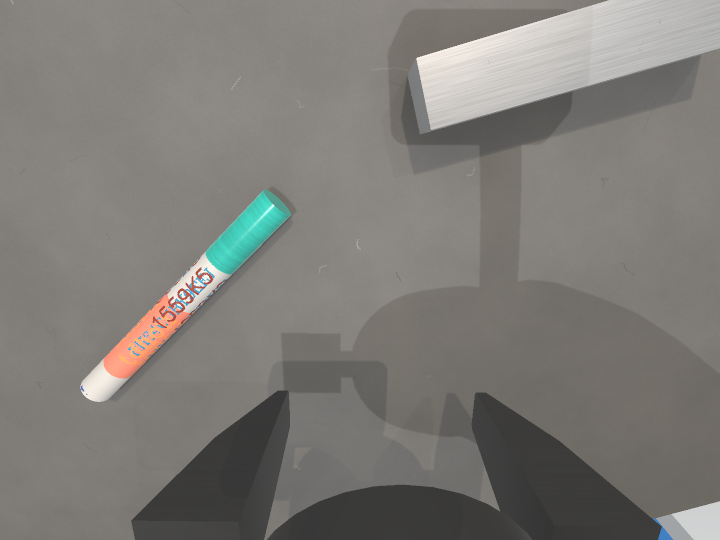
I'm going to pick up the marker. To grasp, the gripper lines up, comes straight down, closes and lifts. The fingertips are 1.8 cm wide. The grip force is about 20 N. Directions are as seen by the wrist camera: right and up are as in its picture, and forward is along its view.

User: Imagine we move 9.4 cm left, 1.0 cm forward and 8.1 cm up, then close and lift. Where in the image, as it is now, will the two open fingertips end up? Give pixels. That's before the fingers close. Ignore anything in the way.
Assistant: [93, 226] and [265, 228]

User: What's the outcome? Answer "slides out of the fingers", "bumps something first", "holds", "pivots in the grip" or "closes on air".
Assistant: bumps something first

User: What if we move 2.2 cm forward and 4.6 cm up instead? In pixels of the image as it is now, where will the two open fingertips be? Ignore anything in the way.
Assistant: [297, 298] and [460, 300]
